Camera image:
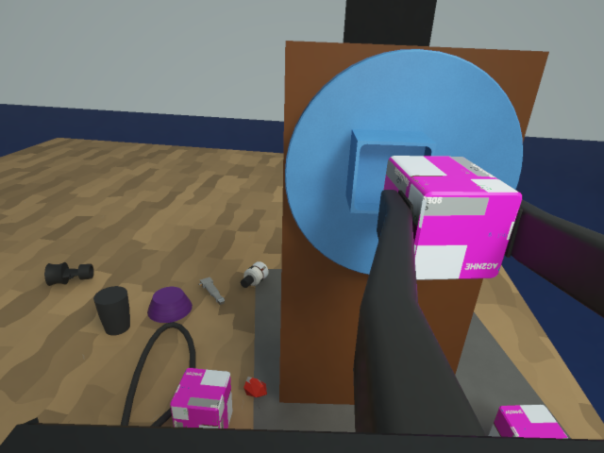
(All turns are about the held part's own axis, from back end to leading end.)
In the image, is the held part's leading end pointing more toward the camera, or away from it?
Away
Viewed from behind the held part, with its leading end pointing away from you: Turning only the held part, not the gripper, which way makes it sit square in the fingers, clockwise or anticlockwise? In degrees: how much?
0 degrees
